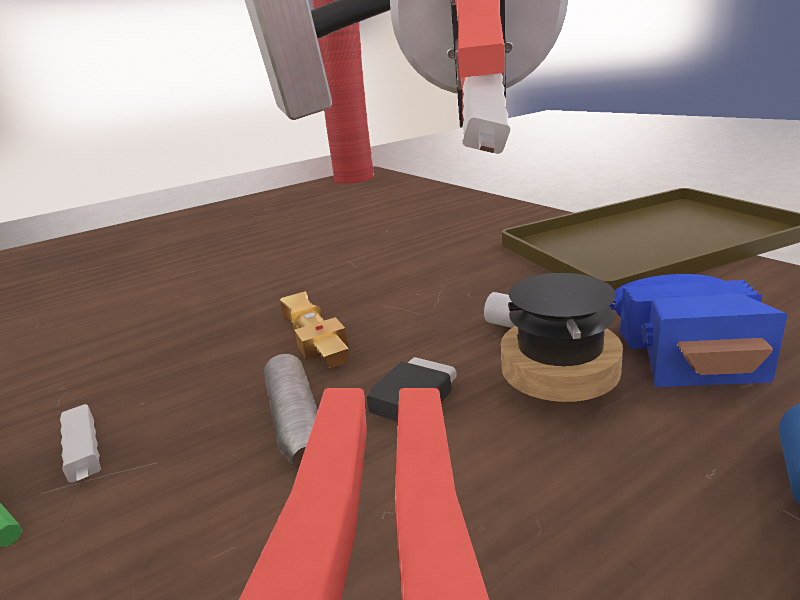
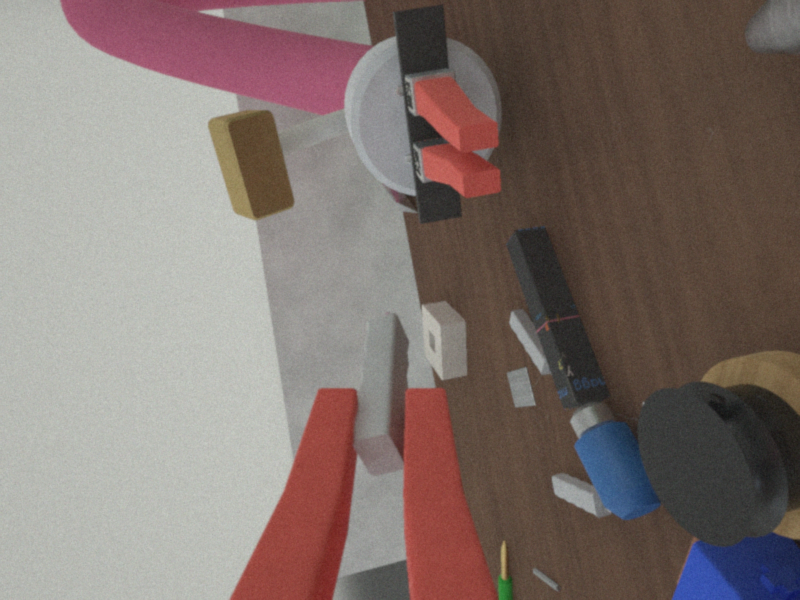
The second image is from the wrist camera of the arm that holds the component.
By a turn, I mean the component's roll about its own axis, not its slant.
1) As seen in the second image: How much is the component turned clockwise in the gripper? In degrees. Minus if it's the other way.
-19
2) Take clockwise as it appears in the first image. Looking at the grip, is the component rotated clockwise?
yes
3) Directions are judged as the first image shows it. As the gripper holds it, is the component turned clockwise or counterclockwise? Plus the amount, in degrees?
19° clockwise
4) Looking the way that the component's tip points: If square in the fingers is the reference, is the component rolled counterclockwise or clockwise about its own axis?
counterclockwise
